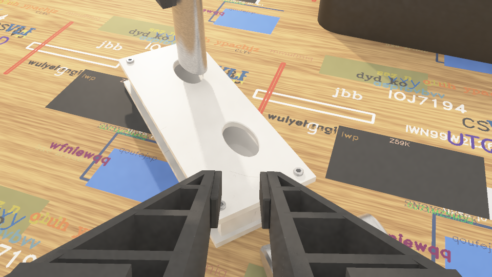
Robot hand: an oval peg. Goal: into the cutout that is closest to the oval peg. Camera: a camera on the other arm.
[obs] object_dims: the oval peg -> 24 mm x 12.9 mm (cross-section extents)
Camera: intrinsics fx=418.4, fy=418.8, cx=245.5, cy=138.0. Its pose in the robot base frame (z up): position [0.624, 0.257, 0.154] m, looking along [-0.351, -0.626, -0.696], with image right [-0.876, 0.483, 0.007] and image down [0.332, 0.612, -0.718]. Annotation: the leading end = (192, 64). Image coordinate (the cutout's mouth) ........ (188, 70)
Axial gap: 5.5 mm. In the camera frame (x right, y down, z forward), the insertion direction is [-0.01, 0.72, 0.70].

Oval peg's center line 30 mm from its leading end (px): (187, 13)
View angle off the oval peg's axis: 56°
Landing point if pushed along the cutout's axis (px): (193, 73)
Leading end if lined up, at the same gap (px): (187, 62)
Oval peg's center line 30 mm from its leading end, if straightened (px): (187, 13)
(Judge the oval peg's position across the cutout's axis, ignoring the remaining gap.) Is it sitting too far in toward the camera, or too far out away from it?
Too far in toward the camera
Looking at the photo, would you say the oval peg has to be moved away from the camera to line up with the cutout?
Yes
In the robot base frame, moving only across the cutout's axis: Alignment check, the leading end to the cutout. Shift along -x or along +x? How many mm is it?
+x, 1.8 mm
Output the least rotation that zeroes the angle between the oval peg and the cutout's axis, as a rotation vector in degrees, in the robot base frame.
[0, 0, 0]
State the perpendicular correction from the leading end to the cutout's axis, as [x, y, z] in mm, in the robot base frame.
[1.8, -3.7, 0.0]
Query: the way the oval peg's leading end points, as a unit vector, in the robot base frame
[-0.01, 0.00, -1.00]
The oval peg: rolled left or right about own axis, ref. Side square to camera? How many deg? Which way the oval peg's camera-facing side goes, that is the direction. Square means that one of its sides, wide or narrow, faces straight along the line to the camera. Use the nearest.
Right, 24°
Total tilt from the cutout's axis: 0°
